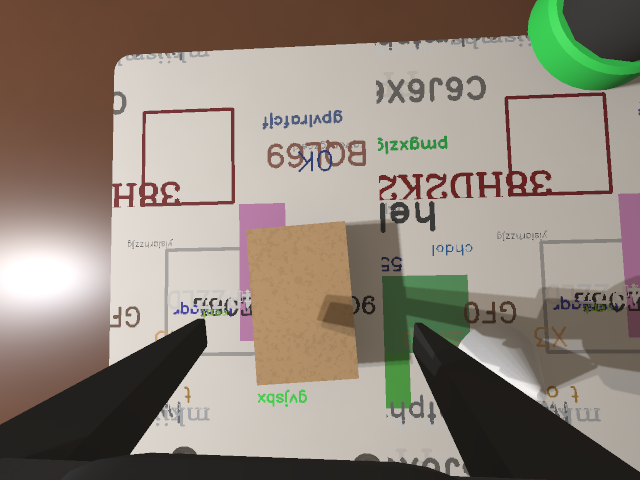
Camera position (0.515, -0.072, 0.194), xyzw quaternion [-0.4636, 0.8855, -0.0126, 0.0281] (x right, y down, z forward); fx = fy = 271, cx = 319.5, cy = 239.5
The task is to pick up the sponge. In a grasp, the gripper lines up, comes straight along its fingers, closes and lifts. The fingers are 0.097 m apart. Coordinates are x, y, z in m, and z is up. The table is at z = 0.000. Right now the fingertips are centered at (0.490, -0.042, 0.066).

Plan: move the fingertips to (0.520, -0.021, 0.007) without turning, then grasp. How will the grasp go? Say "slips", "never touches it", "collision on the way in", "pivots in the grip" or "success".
collision on the way in

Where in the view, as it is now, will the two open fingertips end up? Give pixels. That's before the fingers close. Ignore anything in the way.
(197, 289) and (336, 291)

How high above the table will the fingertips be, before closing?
0.007 m
